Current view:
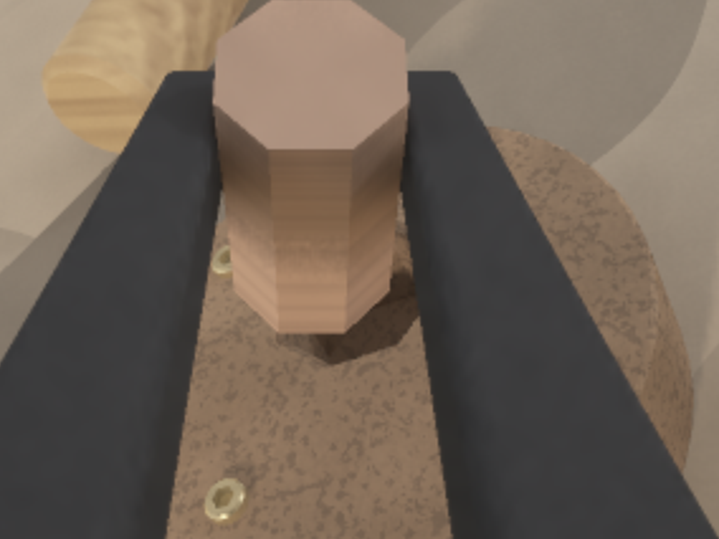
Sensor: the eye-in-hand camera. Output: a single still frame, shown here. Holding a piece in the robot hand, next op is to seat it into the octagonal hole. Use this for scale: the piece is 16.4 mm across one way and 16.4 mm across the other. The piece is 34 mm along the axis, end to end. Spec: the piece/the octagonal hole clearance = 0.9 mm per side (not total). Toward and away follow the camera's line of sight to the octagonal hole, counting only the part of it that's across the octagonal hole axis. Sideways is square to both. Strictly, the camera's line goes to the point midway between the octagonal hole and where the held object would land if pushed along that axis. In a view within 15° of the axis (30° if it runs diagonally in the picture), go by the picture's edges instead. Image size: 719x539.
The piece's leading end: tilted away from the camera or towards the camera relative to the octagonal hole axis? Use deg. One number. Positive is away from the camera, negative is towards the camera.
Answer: 22
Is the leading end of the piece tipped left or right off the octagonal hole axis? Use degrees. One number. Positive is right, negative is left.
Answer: -15
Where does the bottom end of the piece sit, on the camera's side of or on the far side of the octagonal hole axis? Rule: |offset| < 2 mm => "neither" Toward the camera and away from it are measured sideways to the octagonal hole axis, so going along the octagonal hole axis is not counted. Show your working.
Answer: Leading end at [311, 262], octagonal hole at [354, 287]
Gap along the axis ≈ 9.3 mm
Pushed straight in, it lands at [345, 314]
Its miss has a component of 17.8 px towards the camera
Scale that way ≈ 6.35 px/mm
Offset = 17.8 / 6.35 = 2.8 mm
=> camera's side
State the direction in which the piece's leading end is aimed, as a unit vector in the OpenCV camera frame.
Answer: [0.00, 0.62, 0.78]
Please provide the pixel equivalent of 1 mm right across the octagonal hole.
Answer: 8.8
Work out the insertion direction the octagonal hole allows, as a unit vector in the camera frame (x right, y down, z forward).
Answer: [0.40, 0.72, 0.56]
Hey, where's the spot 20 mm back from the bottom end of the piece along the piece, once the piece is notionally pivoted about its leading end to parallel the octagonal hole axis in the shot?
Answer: [230, 135]
